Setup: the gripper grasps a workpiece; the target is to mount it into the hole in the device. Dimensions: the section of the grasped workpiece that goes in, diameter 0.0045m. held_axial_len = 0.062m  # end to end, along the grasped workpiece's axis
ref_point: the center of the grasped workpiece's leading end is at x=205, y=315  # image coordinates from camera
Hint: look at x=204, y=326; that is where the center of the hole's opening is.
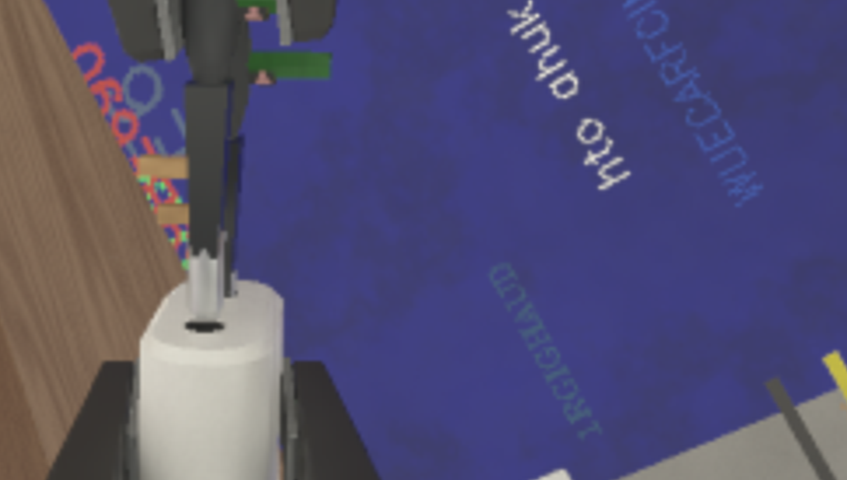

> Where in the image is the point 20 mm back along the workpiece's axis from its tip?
x=208, y=153

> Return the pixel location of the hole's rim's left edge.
x=183, y=325

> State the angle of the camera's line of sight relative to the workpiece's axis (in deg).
73 degrees

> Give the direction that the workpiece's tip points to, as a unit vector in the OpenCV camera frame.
[-0.01, 0.96, 0.30]

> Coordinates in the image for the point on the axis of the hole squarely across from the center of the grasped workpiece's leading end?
x=204, y=315

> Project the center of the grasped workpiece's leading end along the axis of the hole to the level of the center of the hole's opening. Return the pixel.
x=204, y=325
